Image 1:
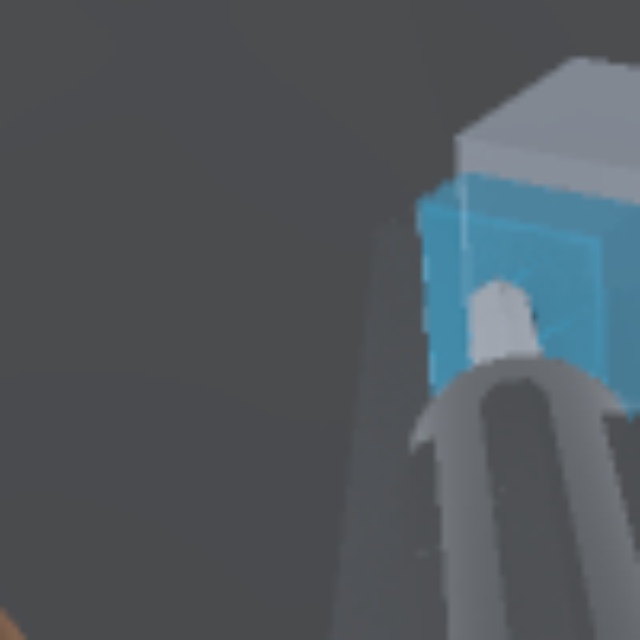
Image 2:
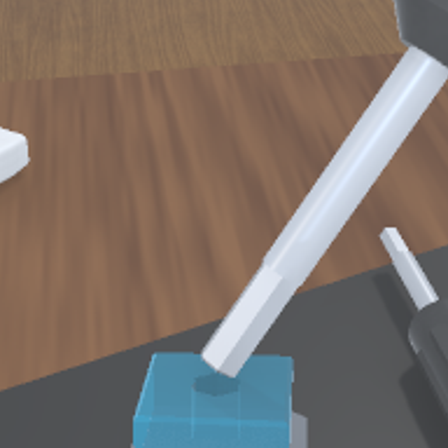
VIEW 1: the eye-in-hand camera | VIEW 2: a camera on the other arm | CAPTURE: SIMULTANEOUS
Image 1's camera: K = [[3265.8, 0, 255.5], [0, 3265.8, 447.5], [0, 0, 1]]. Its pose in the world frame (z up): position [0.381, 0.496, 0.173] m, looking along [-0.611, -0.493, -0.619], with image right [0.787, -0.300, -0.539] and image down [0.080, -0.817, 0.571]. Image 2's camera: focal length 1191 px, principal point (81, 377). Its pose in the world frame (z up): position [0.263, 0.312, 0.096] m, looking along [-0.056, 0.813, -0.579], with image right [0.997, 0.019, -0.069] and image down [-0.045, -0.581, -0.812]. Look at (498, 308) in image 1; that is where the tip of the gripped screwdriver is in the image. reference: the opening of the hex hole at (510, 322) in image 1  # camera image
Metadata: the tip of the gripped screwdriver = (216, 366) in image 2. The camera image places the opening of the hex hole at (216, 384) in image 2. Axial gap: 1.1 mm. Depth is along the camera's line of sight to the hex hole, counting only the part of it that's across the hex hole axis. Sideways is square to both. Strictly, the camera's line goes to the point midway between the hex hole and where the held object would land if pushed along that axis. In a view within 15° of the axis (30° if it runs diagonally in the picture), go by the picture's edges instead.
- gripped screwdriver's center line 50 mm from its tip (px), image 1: (539, 563)
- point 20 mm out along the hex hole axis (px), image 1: (331, 459)
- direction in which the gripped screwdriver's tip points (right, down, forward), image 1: [0.03, -0.28, 0.96]
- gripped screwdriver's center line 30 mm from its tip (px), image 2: (422, 71)
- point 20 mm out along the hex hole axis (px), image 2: (215, 161)
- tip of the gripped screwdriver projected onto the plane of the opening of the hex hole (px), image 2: (216, 377)
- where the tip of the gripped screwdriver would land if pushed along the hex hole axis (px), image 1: (507, 301)
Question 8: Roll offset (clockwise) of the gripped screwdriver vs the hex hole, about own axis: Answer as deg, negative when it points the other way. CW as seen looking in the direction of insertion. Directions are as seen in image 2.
-1.0
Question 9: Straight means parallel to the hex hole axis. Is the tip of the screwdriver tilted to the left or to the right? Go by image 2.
The tip is tilted to the left.
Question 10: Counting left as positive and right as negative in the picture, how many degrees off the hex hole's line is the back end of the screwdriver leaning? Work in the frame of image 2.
-34.2°
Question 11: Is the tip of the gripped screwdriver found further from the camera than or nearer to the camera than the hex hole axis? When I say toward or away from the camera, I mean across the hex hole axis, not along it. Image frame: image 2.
further
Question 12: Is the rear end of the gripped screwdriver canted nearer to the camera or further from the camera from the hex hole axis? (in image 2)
further
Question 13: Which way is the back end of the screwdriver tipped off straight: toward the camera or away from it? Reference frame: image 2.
The back end is tipped away from the camera.
